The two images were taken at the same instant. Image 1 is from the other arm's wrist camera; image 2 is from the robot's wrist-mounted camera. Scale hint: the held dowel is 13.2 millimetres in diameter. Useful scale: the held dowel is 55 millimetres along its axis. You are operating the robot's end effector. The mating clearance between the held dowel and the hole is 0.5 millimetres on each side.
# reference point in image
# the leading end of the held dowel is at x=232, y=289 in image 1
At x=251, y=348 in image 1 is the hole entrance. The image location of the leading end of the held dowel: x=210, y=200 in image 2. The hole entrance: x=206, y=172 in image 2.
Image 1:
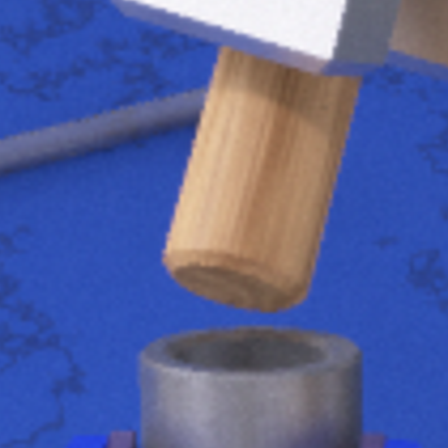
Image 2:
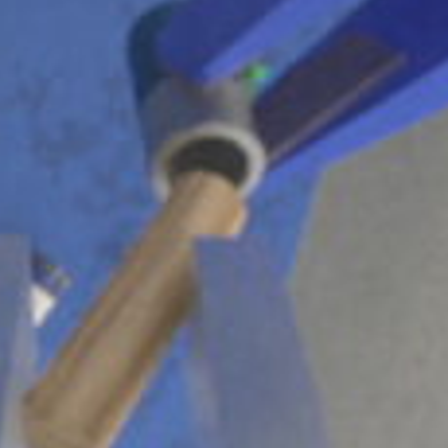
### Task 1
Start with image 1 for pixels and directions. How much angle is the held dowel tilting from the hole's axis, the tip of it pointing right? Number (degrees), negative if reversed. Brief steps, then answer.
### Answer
Tip at x=232, y=289
20 mm back along its center line: x=284, y=89
If it were straight, that would be at x=228, y=62
The difference has a component of 57.1 px right
At about 11.31 px/mm, that's 57.1 / 11.31 = 5.0 mm
Its tail end leans asin(5.0 / 20) = 14° that way, so its tip points left
Final answer: -14
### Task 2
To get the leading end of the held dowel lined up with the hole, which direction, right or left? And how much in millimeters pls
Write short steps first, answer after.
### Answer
Tip at x=232, y=289, hole at x=251, y=348
Gap along the axis ≈ 5.3 mm
Pushed straight in, it lands at x=233, y=346
Its miss has a component of 18.1 px left
Scale that way ≈ 11.2 px/mm
Offset = 18.1 / 11.2 = 1.6 mm
Final answer: 1.6 mm right
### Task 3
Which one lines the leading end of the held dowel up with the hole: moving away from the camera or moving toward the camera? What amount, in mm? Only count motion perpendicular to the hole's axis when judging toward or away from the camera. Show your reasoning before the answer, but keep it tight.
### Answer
Image 1: tip at x=232, y=289, hole at x=251, y=348
Image 2: tip at x=210, y=200, hole at x=206, y=172
Let g be the gap along the axis, d the offset away from image 1's camera, and s the offset to the right in image 1
s ≈ -1.6 mm
In image 1 it looks 5.4 mm out along the axis: 0.97 g + 0.23 d = 5.4
In image 2 it looks -0.5 mm across the axis (right is positive): -0.98 d - 0.2 s = -0.5
Solving: g = 5.4 mm, d = 0.8 mm
Final answer: 0.8 mm toward
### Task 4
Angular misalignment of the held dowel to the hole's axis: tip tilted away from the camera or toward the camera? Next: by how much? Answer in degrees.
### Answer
29° toward
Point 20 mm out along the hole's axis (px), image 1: x=248, y=125
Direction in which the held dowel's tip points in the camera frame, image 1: [-0.21, 0.95, -0.24]
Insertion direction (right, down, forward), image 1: [-0.02, 0.96, 0.28]
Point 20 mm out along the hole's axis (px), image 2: x=226, y=254
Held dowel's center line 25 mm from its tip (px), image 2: x=147, y=297
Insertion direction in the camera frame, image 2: [-0.09, -0.76, 0.65]
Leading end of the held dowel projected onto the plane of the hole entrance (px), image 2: x=205, y=180
